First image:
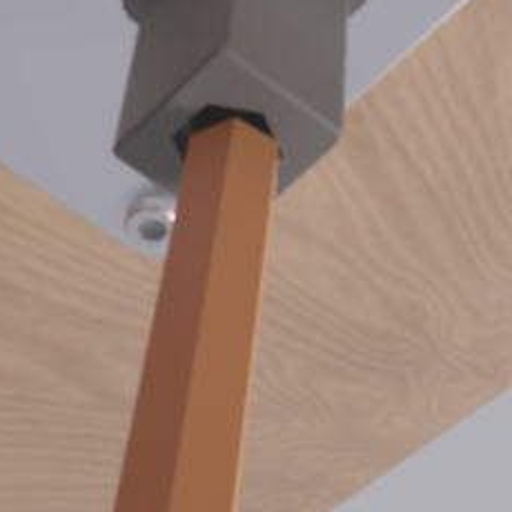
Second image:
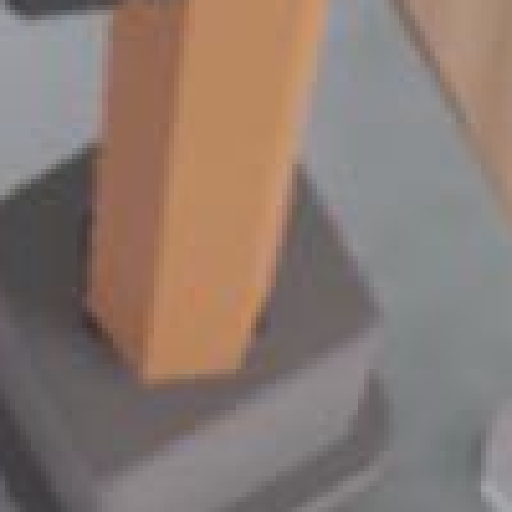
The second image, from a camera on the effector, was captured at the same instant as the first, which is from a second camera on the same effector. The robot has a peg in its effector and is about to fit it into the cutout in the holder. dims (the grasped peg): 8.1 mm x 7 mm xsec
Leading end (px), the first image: [233, 160]
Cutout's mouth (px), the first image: [227, 146]
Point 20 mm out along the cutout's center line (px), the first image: [205, 319]
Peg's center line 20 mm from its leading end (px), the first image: [208, 310]
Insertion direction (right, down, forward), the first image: [0.03, -0.55, 0.83]
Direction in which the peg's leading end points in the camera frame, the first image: [0.04, -0.46, 0.89]
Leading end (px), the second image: [178, 295]
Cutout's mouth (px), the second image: [174, 273]
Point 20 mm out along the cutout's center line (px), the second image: [184, 151]
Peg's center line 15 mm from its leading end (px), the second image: [196, 168]
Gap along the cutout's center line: 0.6 mm
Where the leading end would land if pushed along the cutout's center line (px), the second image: [178, 299]
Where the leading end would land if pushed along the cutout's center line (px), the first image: [233, 156]
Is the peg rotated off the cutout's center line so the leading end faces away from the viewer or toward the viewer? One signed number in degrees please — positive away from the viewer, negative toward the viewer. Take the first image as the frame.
6
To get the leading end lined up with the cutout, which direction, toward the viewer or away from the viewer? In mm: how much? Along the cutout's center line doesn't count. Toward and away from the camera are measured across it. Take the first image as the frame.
0.9 mm toward
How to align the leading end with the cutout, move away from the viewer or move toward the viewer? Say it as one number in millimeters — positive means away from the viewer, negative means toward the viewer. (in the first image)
-0.9
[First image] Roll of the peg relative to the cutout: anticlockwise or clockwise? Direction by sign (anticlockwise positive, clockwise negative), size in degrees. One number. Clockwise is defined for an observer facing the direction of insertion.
-22
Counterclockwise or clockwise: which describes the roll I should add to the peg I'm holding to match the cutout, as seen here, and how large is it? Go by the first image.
Counterclockwise, 22°.
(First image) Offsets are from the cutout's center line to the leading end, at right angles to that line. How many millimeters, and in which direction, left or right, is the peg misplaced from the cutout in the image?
0.6 mm, right
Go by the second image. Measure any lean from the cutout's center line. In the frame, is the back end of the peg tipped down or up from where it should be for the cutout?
up
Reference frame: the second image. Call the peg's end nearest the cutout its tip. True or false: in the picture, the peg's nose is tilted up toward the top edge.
False
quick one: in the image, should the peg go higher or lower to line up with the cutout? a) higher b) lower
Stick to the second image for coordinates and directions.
a
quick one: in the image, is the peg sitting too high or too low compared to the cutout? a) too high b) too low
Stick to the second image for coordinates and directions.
b
